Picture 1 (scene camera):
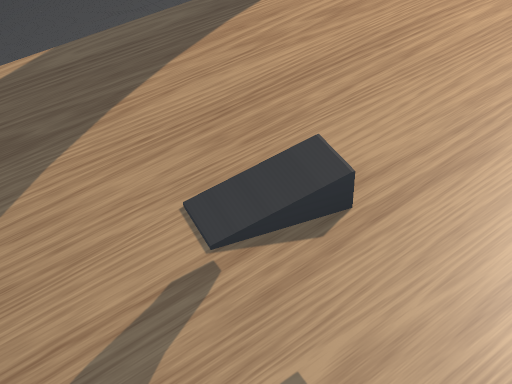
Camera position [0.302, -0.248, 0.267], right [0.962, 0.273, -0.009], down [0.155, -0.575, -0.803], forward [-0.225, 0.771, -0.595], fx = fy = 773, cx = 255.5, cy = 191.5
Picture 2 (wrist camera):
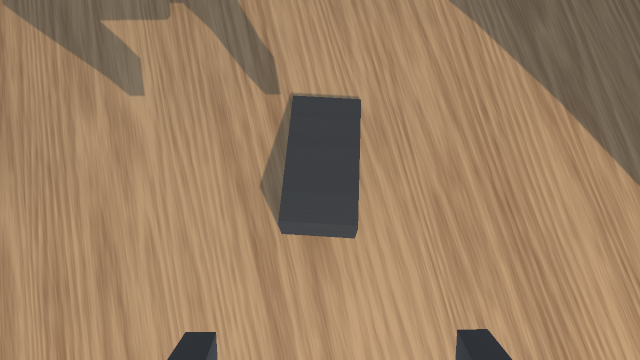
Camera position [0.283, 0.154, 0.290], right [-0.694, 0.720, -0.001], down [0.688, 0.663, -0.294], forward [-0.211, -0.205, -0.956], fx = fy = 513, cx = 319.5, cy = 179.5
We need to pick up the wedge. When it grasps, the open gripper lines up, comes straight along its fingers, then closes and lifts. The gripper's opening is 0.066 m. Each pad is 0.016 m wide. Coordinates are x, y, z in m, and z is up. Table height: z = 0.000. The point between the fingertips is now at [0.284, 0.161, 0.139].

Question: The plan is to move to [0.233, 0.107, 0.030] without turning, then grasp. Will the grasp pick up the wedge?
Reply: No.

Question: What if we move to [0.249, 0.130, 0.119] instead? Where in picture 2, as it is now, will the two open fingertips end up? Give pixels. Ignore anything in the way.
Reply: [244, 211] and [437, 209]
